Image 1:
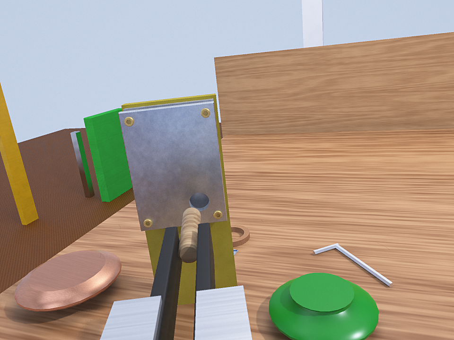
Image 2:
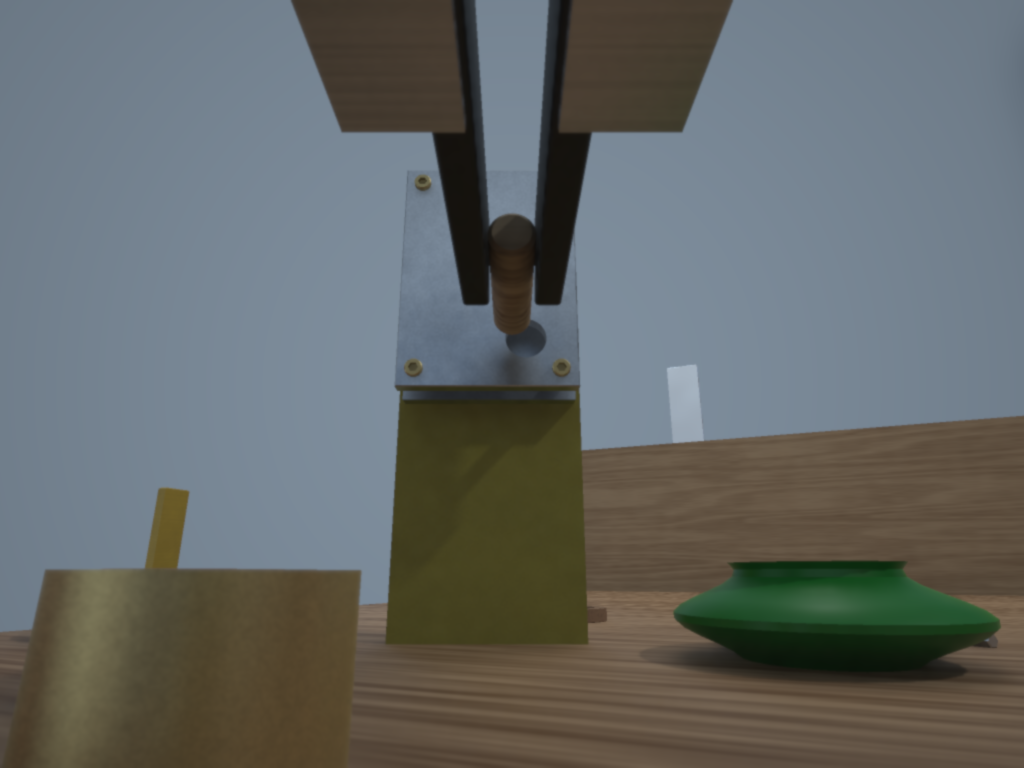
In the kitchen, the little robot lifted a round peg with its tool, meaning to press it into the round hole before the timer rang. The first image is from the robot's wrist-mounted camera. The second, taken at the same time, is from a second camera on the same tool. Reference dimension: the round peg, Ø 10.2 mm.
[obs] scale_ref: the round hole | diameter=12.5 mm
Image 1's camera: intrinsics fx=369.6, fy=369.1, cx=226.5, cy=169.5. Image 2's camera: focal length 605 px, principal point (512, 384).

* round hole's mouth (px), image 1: (199, 202)
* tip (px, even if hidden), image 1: (191, 215)
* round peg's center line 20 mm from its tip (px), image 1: (190, 230)
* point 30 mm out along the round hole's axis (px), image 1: (198, 222)
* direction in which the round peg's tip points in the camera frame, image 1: [-0.06, -0.30, 0.95]
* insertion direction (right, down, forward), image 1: [-0.06, -0.30, 0.95]
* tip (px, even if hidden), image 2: (511, 319)
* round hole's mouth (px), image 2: (525, 338)
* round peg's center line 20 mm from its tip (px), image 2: (511, 286)
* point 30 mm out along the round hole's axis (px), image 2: (528, 294)
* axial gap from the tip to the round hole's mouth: 0.0164 m
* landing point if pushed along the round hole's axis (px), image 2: (511, 340)
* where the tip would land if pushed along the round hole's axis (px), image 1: (192, 204)
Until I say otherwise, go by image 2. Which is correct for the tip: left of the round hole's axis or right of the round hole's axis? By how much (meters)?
0.0042 m left
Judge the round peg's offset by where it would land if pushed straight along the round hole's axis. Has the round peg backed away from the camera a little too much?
No
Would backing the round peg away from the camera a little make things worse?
No
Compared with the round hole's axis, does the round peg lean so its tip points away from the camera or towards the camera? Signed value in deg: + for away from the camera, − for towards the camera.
0
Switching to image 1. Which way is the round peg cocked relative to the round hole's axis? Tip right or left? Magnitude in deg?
0 deg
